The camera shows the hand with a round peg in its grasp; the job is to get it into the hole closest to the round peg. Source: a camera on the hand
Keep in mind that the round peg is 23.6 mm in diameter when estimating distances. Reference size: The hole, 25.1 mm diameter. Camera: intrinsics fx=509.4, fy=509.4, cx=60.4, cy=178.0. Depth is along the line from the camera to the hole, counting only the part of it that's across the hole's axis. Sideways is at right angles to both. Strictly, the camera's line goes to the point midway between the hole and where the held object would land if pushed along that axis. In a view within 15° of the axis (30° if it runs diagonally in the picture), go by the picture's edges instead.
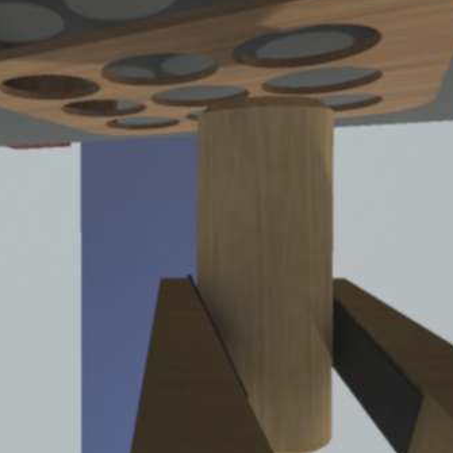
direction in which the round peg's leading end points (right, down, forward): [0.01, -1.00, 0.00]
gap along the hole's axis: 10.0 mm
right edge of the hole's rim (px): [381, 39]
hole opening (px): [302, 48]
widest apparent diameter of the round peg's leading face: 112 px
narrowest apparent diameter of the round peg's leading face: 14 px
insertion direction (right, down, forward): [0.00, -1.00, 0.07]
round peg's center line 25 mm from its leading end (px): [261, 237]
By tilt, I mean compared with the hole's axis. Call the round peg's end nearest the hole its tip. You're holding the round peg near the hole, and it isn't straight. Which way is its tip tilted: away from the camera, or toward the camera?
toward
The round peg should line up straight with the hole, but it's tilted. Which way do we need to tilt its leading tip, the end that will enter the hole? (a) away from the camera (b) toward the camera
a
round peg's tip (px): [262, 104]
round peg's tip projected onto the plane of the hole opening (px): [261, 51]
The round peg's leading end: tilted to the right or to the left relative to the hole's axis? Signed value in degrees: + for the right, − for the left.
2
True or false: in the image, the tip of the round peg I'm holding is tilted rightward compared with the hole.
True
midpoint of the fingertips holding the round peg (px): [246, 299]
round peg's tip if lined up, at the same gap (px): [303, 102]
